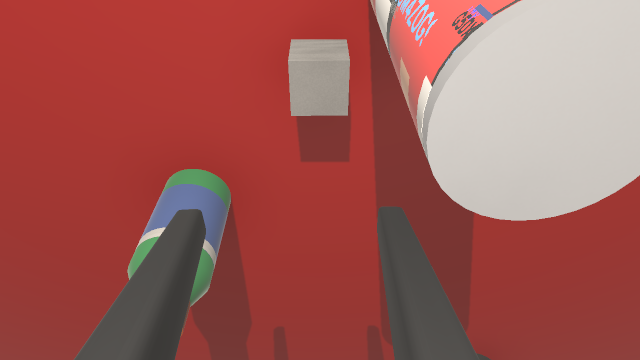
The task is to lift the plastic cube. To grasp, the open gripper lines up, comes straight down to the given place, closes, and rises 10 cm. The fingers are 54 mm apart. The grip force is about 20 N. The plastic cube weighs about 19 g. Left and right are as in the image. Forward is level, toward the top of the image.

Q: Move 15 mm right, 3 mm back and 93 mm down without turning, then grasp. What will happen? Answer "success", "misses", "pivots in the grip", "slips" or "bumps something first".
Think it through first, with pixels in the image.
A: Open fingertips: [275, 96] and [386, 94]
Their height above the table: 20 mm
Way in: clear.
The fingers overlap it by 7 mm from their tips.
Width at the pads: 27 mm
Once gripped, the pads press on it head-on.
Weight: about 19 g
Center of mass: [319, 77], 7 mm horizontally from the middle of where it's gripped
The pads can hold that.
Answer: success

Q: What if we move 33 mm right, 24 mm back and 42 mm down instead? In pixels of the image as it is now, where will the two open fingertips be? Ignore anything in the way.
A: [313, 194] and [440, 193]

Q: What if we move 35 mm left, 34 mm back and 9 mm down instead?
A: [129, 271] and [273, 269]

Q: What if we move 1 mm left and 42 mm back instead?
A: [219, 304] and [364, 302]

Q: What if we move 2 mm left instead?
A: [196, 221] and [370, 218]
